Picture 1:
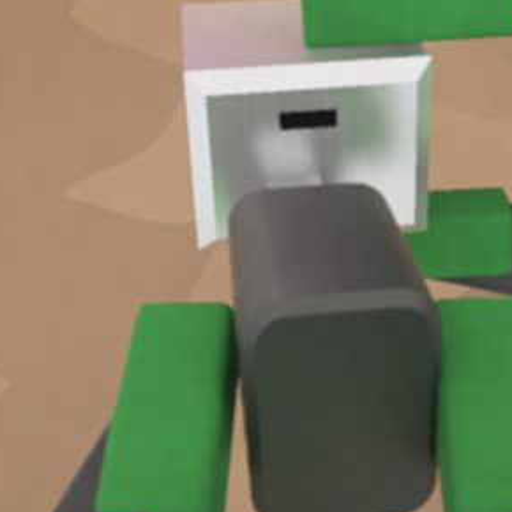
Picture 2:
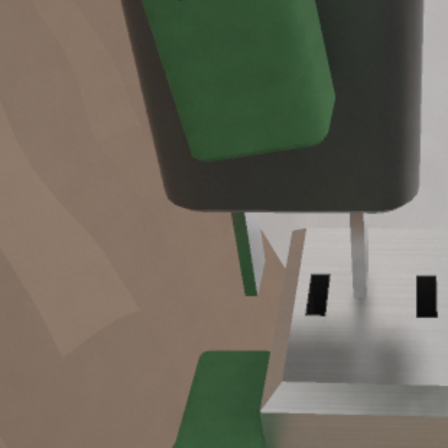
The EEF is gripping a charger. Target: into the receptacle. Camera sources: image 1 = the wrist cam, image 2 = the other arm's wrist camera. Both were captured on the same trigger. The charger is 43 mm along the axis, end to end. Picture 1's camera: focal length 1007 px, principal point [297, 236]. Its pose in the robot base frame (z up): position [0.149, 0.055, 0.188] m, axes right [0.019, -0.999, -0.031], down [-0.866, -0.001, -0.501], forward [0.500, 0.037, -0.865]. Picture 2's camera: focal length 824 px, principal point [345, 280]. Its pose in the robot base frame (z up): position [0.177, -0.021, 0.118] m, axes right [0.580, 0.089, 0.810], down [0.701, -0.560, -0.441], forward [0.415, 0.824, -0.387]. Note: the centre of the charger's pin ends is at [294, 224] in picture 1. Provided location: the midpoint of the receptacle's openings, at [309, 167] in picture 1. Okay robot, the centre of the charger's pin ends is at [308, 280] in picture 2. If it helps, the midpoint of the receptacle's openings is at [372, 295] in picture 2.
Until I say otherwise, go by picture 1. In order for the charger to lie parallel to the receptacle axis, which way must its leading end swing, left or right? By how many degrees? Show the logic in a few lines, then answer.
Leading end at [294, 224]
30 mm back along its center line: [326, 349]
If it were straight, that would be at [326, 349]
The difference has a component of 0.0 px left
At about 9.79 px/mm, that's 0.0 / 9.79 = 0.0 mm
Its back end leans asin(0.0 / 30) = 0° that way
Answer: 0°
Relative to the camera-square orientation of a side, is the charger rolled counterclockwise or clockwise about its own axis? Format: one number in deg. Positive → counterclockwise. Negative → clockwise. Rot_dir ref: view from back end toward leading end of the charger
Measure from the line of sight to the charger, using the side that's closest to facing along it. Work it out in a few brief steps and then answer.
Across its leading end, its midline runs from [270, 226] to [319, 223]
Square to the camera, that would run from [271, 230] to [318, 218]
So it's rolled about 11° clockwise
Answer: -11
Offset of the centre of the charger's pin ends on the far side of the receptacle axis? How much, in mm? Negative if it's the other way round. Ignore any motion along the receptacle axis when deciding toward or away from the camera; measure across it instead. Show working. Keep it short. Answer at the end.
Picture 1: leading end at [294, 224], receptacle at [309, 167]
Picture 2: leading end at [308, 280], receptacle at [372, 295]
Let g be the gap along the axis, d the offset away from picture 1's camera, and s the offset to the right in picture 1
s ≈ -3.8 mm
In picture 1 it looks 6.4 mm out along the axis: 0.39 g + 0.92 d + 0.04 s = 6.4
In picture 2 it looks 1.9 mm out along the axis: 0.73 g - 0.11 d - 0.68 s = 1.9
Solving: g = 0.1 mm, d = 7.1 mm
Answer: 7.1
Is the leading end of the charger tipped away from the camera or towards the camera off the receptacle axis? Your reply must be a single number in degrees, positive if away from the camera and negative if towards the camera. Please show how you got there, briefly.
If it were straight, the charger would be seen about 26° from end-on
It's seen about 26° from end-on
Its back end leans 26 - 26 = 0°
Answer: 0
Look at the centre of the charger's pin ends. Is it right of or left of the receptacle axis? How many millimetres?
left, 3.8 mm
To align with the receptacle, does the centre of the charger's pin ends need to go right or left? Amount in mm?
right, 3.8 mm
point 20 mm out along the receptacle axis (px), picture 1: [332, 236]
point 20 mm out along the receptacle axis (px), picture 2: [368, 150]
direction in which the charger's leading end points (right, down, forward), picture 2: [0.04, 0.74, 0.67]
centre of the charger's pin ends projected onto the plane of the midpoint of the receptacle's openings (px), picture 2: [308, 281]
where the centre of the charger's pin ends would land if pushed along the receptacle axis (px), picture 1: [294, 224]
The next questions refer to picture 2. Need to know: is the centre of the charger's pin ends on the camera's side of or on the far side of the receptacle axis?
far side
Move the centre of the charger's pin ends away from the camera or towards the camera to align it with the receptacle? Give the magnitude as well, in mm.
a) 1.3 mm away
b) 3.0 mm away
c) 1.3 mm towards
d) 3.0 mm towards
d
